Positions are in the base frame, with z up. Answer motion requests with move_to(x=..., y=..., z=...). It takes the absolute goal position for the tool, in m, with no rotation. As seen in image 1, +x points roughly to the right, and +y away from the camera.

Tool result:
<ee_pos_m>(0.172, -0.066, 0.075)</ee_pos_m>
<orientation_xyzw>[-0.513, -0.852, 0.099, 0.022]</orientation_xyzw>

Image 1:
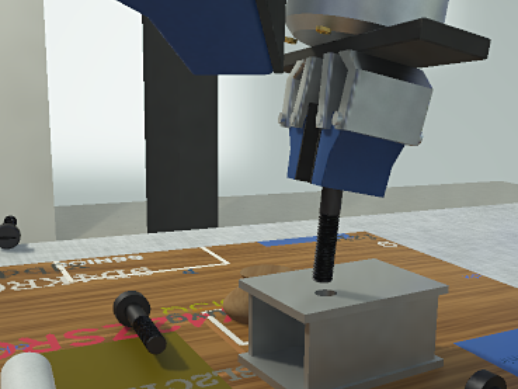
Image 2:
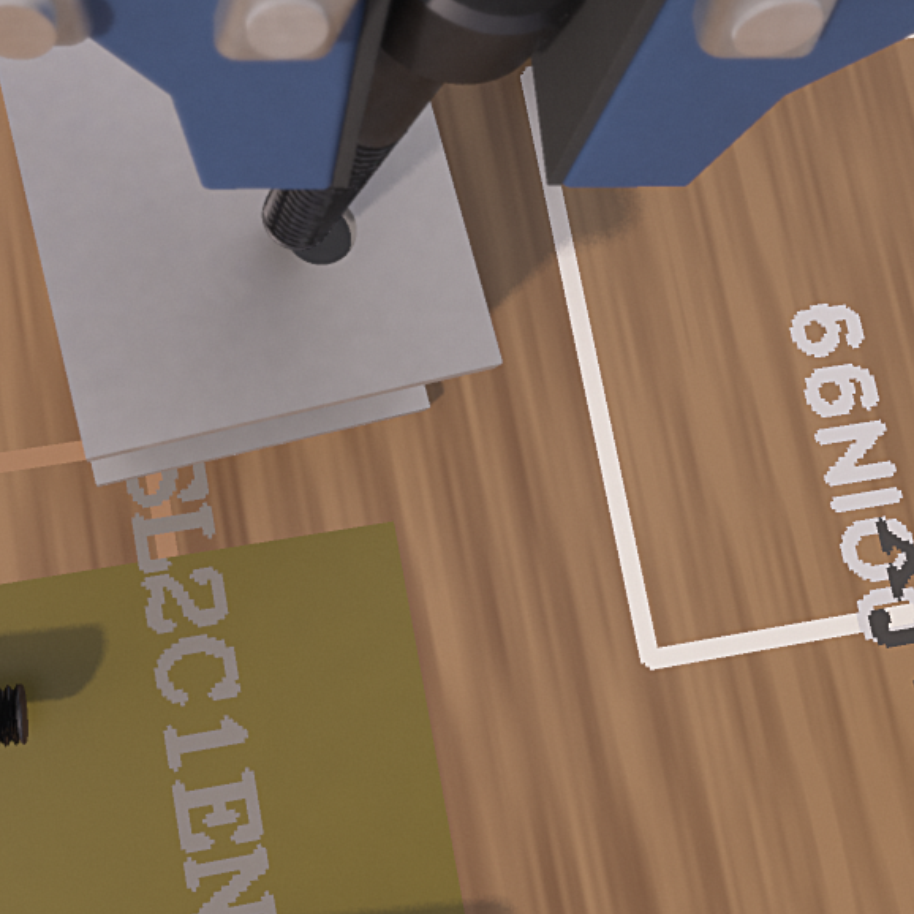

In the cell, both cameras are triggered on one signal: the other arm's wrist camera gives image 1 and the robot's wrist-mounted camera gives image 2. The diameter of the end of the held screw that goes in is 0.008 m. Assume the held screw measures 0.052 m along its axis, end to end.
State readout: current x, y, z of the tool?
(0.172, -0.066, 0.075)
